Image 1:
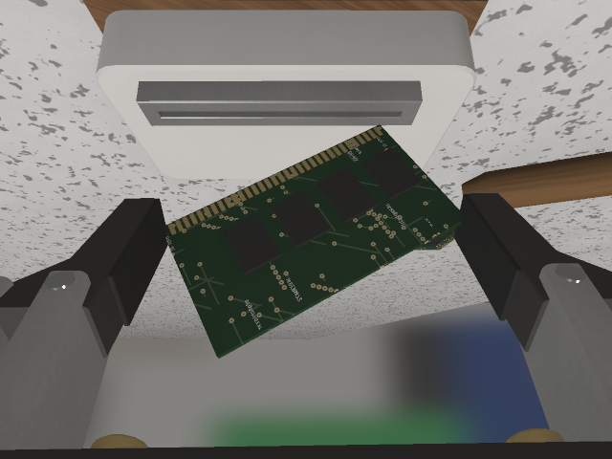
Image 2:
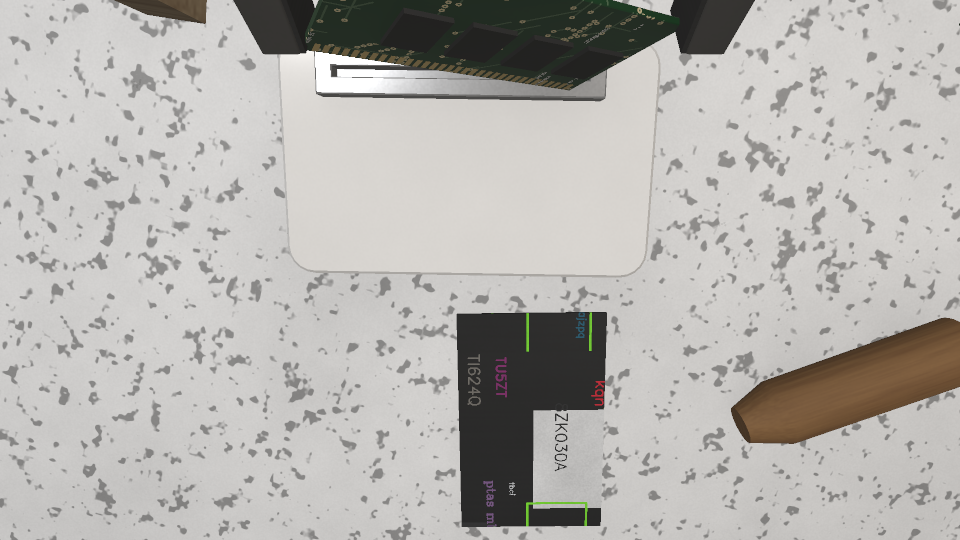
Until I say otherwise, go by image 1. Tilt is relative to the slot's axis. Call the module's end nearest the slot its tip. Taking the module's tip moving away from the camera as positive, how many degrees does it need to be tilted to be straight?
-16°

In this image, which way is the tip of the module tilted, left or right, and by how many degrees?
Left, 28 degrees

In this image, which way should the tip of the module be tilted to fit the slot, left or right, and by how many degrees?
Right, 28 degrees

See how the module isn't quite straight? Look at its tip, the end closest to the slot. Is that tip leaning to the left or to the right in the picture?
Left

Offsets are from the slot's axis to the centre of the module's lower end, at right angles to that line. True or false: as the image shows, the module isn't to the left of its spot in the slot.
False

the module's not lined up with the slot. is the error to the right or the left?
to the left

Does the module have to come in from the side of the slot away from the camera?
Yes

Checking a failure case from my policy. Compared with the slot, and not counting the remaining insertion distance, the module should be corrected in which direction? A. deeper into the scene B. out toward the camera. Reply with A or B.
B
